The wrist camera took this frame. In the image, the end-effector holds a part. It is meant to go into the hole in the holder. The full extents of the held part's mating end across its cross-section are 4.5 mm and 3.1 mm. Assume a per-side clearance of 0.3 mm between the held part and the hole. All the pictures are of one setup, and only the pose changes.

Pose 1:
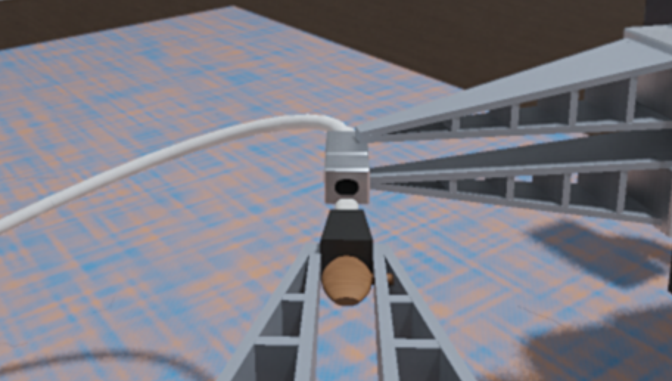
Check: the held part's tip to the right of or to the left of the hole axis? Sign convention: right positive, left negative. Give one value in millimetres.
0
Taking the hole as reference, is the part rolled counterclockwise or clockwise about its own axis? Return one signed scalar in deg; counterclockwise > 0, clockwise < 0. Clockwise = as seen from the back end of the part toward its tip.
0
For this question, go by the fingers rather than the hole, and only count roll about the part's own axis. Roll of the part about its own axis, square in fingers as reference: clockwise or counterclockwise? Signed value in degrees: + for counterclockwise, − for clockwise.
0
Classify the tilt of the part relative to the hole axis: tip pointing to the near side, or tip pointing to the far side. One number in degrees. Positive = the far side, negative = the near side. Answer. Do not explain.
0
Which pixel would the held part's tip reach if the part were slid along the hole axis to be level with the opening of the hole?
(346, 187)

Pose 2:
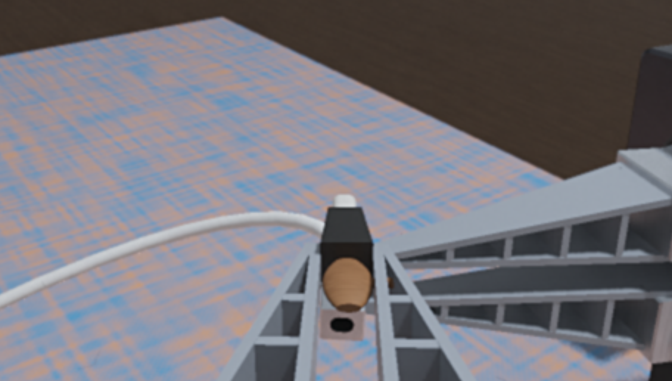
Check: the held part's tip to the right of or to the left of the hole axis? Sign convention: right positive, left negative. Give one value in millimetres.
1
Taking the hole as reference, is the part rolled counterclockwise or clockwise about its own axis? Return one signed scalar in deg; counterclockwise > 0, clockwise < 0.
3
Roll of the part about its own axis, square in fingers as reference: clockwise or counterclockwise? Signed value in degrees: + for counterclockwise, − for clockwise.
0
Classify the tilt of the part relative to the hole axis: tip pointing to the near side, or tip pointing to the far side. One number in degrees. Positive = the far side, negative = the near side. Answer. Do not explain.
-2
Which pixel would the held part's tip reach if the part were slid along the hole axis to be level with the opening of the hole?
(343, 196)

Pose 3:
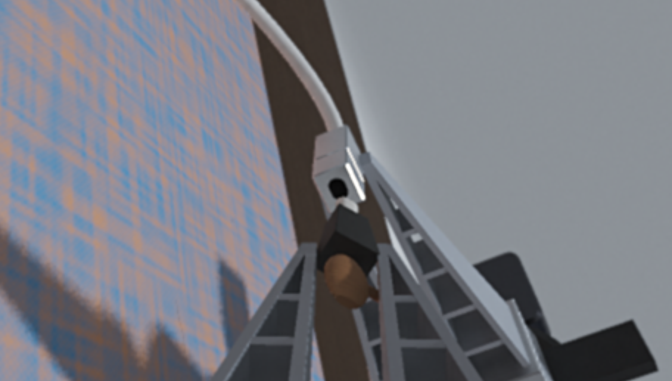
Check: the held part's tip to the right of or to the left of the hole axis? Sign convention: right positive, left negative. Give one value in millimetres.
2
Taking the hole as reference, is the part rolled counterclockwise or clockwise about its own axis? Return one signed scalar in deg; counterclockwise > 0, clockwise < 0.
36
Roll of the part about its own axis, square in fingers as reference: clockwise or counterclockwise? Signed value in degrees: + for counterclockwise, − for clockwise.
-30
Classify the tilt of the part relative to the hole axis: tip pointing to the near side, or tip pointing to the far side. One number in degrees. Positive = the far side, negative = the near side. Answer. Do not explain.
0
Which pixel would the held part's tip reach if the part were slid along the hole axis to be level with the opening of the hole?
(346, 185)
